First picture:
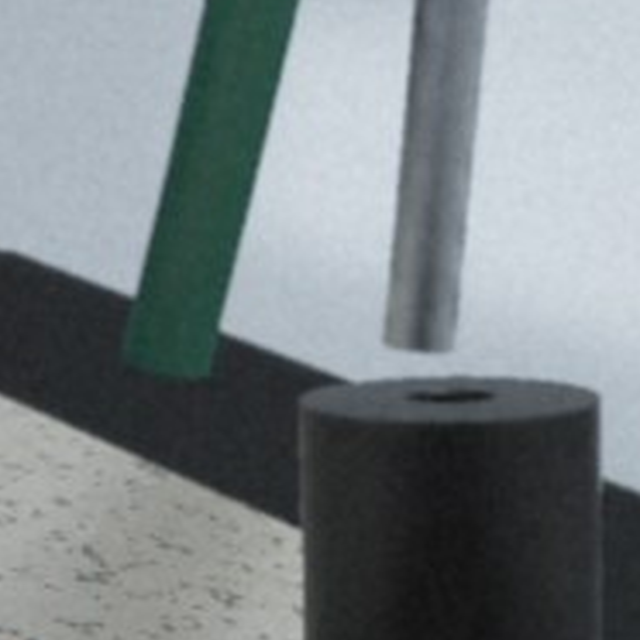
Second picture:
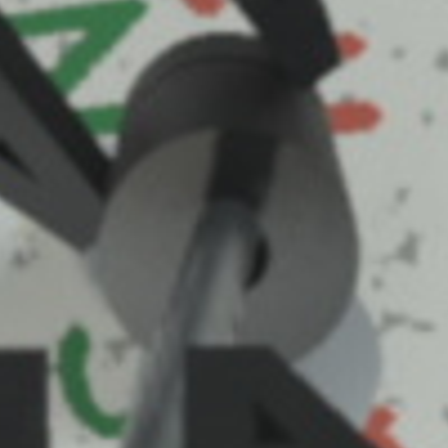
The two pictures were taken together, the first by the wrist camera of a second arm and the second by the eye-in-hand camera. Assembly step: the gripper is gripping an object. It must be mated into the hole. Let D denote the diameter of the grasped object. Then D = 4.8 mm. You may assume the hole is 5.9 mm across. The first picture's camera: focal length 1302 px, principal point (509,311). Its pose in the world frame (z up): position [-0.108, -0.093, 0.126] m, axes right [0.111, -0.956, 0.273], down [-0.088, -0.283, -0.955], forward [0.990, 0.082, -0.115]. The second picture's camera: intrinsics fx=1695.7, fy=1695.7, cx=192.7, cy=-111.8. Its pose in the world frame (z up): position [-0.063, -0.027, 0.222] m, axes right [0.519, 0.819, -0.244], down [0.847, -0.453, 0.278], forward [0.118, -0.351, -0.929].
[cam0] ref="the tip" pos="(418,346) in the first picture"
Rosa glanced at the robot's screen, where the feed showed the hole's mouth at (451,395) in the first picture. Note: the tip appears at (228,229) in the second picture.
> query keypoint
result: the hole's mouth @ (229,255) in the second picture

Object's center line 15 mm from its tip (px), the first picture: (440,114)
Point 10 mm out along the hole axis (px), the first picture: (450,247)
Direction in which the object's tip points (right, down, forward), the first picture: [-0.10, 0.98, 0.15]
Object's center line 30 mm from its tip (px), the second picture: (171,418)
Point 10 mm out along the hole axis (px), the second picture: (231,306)
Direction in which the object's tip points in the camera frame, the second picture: [0.13, -0.16, 0.98]
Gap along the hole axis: 3.7 mm
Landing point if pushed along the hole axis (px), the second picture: (227,213)
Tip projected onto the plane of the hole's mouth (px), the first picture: (419,402)
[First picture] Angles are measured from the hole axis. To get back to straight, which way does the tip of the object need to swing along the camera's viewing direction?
Toward the camera
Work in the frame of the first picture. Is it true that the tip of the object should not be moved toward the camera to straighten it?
No
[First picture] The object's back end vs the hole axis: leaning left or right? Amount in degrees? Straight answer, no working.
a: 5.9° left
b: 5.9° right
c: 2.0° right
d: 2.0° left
b
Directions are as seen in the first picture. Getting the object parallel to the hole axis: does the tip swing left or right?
Right
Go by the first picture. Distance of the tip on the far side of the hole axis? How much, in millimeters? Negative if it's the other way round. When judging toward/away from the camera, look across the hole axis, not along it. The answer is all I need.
-2.7
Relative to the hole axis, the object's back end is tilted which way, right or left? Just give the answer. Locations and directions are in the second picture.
Left
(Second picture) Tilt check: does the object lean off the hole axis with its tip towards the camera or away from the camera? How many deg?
Towards, 0.8°
